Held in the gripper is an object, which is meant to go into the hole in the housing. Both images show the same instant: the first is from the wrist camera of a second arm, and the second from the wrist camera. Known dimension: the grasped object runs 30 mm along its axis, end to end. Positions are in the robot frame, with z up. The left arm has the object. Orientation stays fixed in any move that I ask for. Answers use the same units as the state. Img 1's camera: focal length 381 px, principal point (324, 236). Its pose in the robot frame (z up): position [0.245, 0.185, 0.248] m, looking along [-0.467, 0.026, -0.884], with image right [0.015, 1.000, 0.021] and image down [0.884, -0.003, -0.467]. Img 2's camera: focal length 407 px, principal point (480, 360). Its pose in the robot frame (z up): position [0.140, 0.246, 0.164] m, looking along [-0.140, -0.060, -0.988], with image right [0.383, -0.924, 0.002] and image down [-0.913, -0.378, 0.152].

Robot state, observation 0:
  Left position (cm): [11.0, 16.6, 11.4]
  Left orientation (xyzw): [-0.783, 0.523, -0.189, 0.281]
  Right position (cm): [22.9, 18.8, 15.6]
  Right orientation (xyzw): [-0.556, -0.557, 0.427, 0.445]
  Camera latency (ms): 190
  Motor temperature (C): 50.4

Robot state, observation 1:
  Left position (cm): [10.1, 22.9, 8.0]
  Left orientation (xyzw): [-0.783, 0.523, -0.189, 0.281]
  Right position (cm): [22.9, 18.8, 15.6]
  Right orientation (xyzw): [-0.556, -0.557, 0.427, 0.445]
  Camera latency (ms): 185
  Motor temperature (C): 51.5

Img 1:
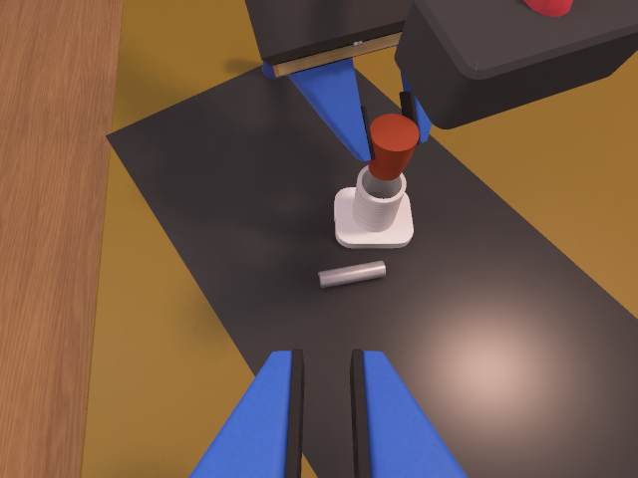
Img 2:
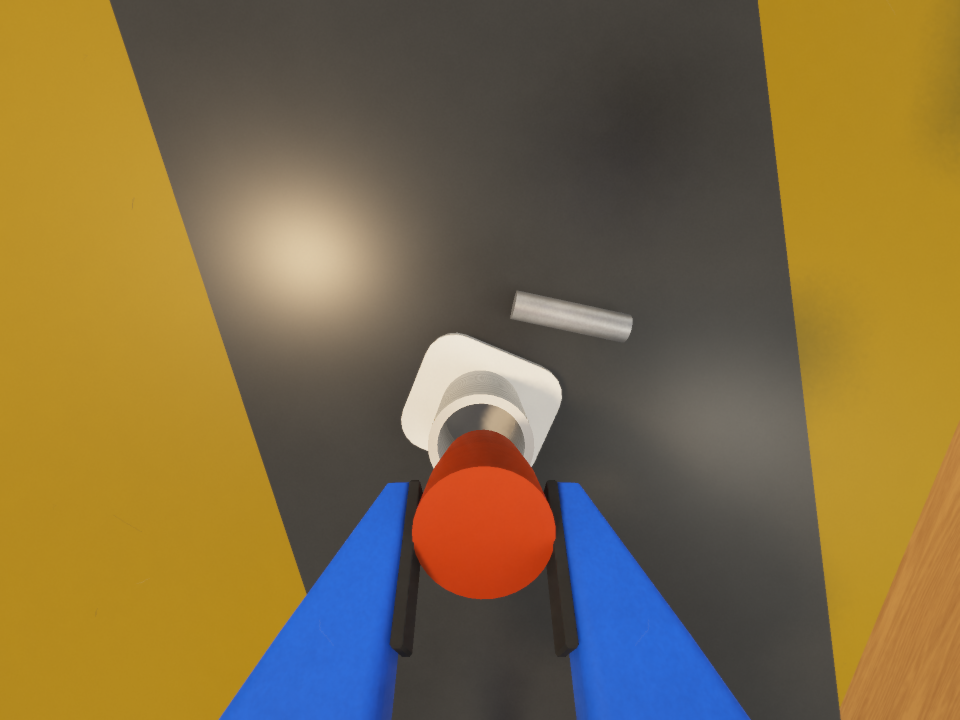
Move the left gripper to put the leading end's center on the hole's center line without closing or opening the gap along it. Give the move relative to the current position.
[0.0, 0.0, 0.0]
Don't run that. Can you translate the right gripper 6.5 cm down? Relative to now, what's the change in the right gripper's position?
[0.0, 0.0, -6.5]
